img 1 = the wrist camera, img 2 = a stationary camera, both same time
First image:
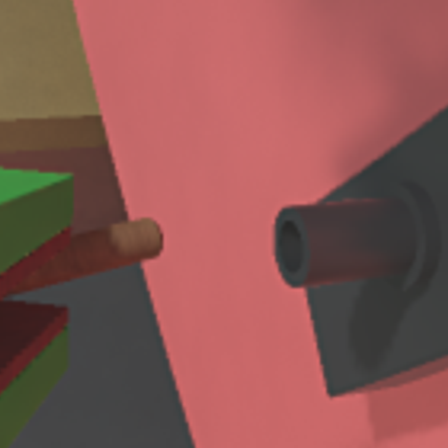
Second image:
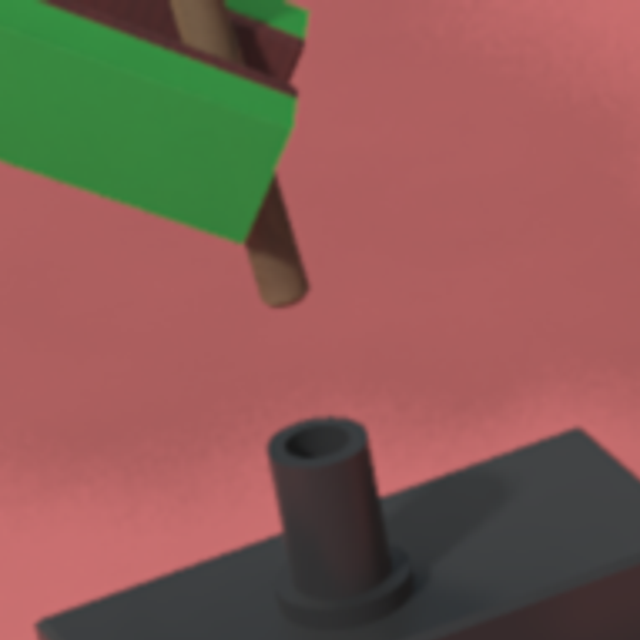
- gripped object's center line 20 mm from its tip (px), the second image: (235, 125)
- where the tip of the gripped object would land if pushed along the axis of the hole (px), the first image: (289, 223)
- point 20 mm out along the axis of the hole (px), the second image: (285, 277)
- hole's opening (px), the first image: (290, 247)
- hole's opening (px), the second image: (317, 441)
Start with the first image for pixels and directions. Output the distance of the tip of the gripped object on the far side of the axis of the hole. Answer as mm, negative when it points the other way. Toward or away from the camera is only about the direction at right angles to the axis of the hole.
-0.5
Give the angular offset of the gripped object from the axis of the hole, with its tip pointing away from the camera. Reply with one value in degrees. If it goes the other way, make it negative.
5
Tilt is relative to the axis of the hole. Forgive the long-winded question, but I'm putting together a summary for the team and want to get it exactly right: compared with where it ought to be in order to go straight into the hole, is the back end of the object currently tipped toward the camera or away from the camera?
Toward
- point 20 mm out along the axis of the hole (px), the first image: (149, 261)
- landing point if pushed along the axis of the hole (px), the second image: (317, 455)
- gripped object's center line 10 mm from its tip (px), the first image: (85, 254)
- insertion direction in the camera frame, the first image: [0.87, -0.06, 0.49]
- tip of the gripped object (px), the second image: (288, 301)
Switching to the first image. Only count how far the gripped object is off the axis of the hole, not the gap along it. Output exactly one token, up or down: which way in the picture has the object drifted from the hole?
up
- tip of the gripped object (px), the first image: (157, 235)
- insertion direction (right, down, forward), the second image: [0.10, 0.82, 0.57]
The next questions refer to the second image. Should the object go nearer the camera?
No
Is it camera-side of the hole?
Yes.
